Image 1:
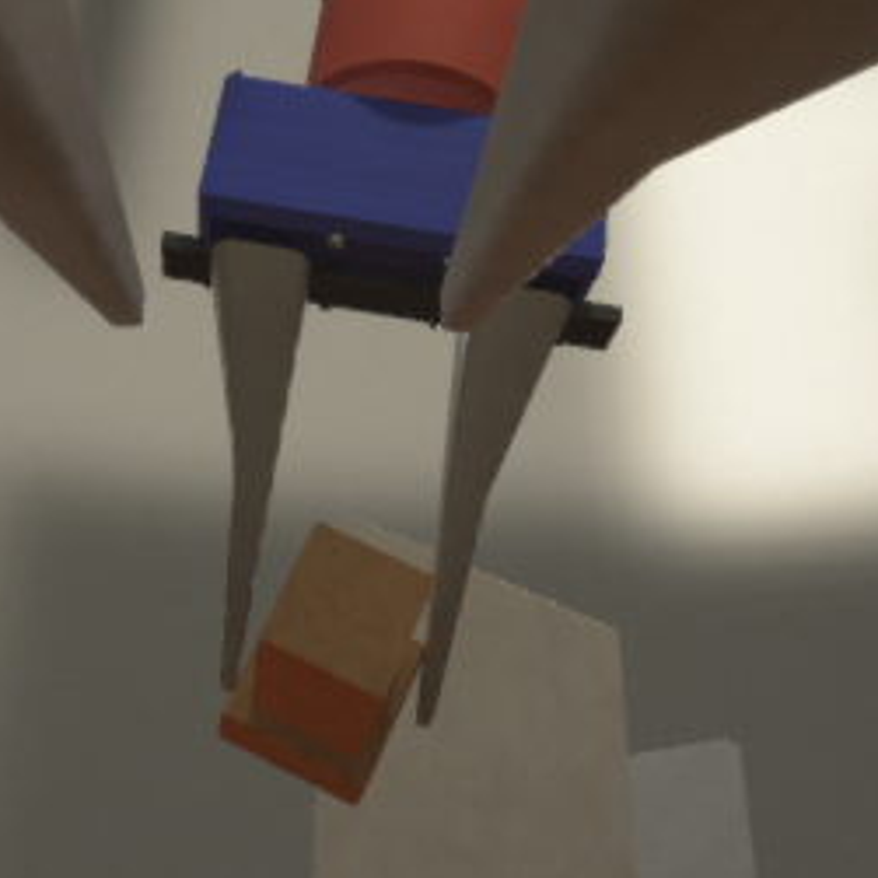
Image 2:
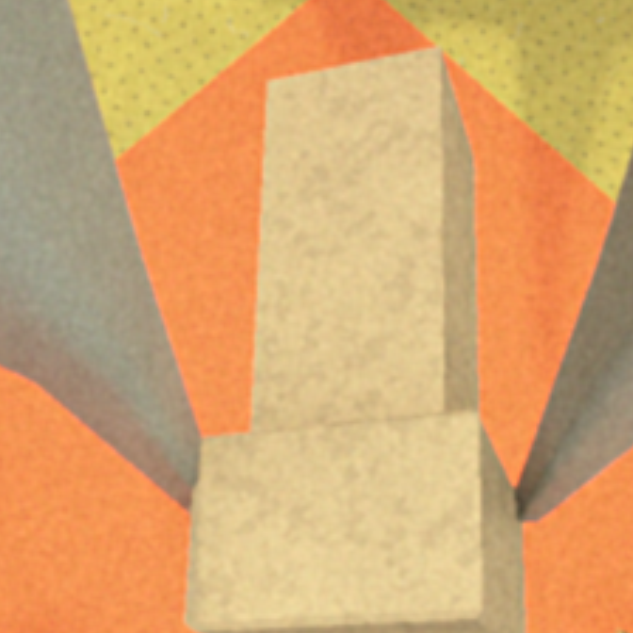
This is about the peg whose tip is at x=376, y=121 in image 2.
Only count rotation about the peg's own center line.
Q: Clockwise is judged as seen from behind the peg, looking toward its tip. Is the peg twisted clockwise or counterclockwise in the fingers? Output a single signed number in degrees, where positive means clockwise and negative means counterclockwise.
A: -17
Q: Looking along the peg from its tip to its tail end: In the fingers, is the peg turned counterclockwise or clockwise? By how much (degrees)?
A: 17° clockwise
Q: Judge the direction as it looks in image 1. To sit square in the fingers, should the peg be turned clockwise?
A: no
